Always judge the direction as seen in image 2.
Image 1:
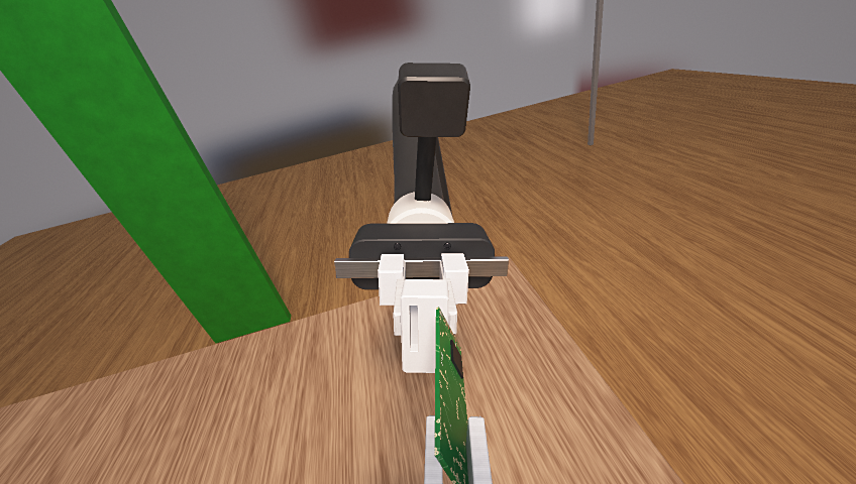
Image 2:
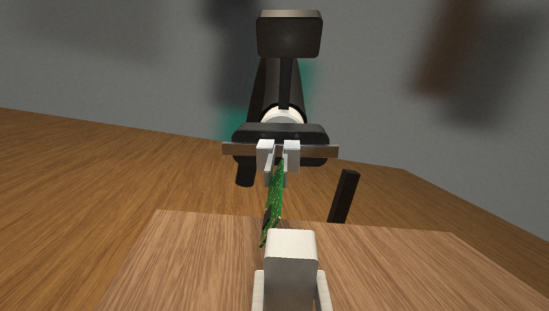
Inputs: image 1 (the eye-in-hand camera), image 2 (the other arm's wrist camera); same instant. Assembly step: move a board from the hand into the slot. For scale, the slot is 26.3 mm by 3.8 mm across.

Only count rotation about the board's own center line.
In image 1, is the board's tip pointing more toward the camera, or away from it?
Away
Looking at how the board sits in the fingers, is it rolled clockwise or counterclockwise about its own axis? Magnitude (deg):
25.4° clockwise
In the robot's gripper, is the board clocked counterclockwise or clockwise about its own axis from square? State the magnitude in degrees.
25.4° clockwise
